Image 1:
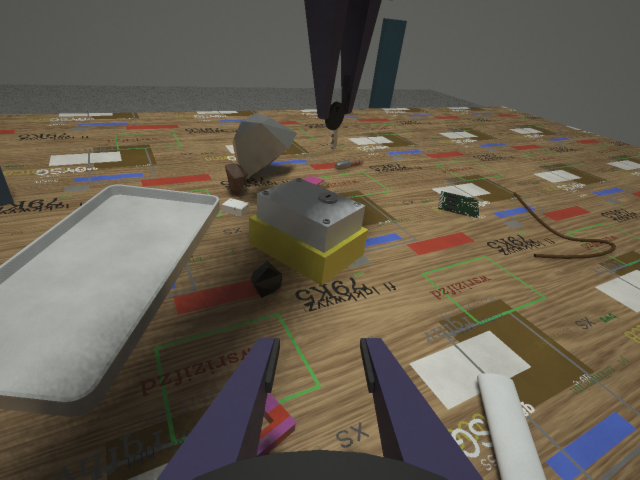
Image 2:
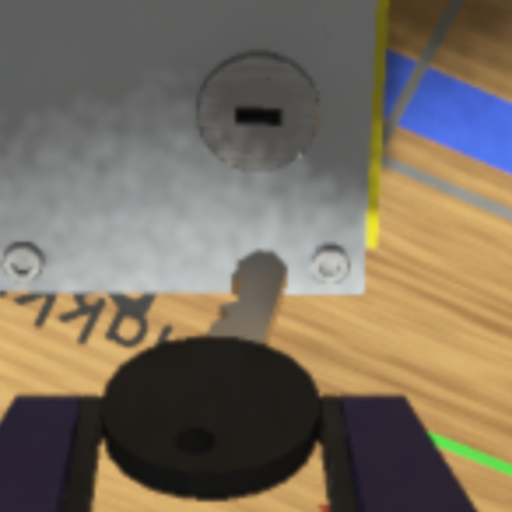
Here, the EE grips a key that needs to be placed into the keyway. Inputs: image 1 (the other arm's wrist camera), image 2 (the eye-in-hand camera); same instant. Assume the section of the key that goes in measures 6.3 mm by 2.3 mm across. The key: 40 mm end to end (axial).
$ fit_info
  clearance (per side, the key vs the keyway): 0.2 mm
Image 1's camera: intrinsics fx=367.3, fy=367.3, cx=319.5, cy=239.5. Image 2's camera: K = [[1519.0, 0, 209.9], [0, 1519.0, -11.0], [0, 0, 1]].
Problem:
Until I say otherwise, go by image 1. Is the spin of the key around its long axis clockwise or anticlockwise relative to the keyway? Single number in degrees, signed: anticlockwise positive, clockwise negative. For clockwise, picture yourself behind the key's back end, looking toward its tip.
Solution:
0

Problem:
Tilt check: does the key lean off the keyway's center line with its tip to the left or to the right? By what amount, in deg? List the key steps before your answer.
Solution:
Tip at [333, 148]
30 mm back along its center line: [335, 115]
If it were straight, that would be at [337, 112]
The difference has a component of 2.3 px to the left
At about 1.26 px/mm, that's 2.3 / 1.26 = 1.8 mm
Its back end leans asin(1.8 / 30) = 3° that way, so its tip points to the right
=> 3° right

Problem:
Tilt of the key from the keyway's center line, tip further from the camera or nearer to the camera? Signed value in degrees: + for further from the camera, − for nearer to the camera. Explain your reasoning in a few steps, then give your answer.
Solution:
If it were straight, the key would be seen about 72° from end-on
It's seen about 59° from end-on
Its back end leans 72 - 59 = 13° nearer to the camera, so its tip points further from the camera
=> 13

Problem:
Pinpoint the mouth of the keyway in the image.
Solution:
[328, 196]

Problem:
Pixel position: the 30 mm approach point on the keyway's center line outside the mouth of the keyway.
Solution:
[332, 164]

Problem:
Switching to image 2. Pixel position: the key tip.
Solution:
[265, 259]

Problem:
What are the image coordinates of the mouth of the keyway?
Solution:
[258, 116]

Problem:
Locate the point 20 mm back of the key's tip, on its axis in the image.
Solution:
[229, 359]

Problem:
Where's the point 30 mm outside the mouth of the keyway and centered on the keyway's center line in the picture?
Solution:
[265, 208]

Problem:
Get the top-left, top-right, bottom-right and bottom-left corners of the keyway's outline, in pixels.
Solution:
[235, 107], [281, 107], [281, 125], [235, 124]

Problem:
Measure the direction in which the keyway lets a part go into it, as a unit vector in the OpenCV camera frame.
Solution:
[0.00, -0.31, 0.95]

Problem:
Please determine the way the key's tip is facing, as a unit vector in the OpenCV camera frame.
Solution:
[0.22, -0.37, 0.90]

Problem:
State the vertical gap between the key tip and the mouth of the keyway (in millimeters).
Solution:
44.3

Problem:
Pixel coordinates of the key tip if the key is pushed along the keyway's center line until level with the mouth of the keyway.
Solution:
[255, 113]

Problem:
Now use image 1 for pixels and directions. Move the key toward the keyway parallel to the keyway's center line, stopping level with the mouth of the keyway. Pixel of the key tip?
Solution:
[327, 196]
